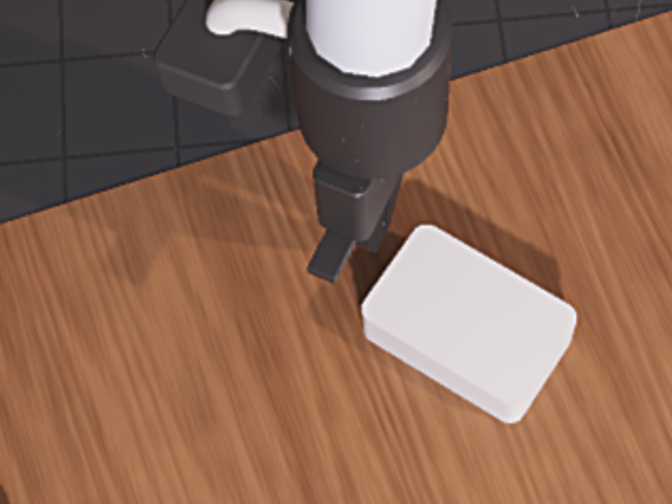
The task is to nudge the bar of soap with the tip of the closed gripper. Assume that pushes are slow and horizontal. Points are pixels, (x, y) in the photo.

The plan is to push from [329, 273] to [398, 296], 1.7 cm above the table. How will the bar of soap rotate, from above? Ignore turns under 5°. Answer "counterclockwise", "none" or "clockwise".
none
